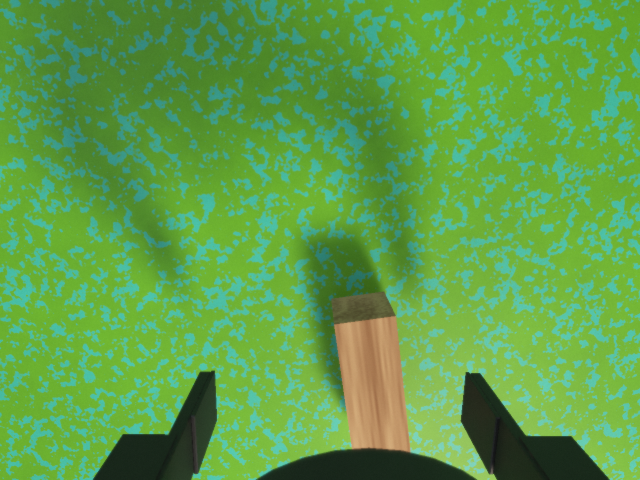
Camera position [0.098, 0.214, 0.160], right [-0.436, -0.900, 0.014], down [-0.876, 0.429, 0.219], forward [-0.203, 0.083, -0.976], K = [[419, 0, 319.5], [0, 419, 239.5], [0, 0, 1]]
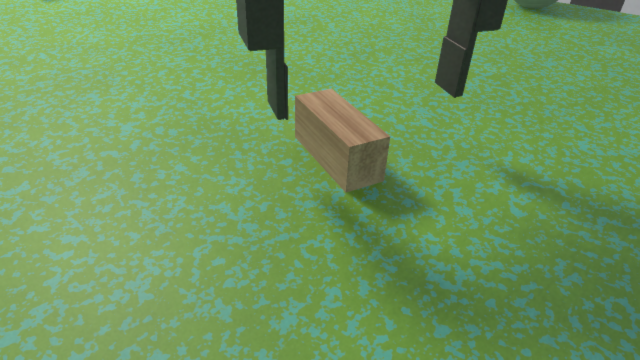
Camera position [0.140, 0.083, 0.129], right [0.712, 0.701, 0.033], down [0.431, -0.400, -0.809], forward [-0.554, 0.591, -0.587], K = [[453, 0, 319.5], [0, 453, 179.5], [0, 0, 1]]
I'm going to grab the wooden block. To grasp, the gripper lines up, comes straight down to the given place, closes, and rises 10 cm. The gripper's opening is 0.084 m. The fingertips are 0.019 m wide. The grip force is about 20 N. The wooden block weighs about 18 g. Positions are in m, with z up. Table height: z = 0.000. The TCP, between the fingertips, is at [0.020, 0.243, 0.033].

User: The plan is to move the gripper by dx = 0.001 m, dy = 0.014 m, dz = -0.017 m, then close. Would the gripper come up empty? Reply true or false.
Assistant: false
